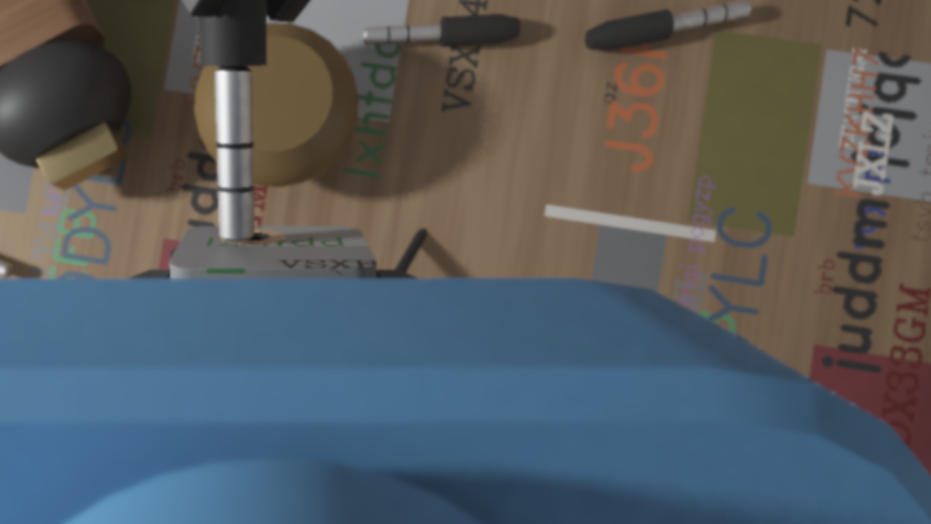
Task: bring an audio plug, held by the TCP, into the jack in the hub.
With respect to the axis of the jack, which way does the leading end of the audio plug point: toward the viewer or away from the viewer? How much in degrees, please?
0°
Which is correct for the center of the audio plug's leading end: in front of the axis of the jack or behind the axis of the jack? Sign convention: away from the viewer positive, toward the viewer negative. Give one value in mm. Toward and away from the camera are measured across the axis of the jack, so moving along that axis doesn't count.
-4
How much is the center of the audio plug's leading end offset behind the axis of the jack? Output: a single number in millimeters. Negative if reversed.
-4
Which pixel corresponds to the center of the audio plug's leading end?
[236, 239]
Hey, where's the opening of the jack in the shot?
[252, 236]
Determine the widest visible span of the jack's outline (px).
36 px
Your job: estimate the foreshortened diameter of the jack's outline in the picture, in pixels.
9 px
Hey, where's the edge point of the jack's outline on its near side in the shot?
[252, 241]
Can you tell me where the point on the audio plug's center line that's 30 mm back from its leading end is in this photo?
[233, 65]
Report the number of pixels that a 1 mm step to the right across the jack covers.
5.3
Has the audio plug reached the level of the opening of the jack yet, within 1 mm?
yes
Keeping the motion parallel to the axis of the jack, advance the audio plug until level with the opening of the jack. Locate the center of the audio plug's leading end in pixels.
[237, 242]
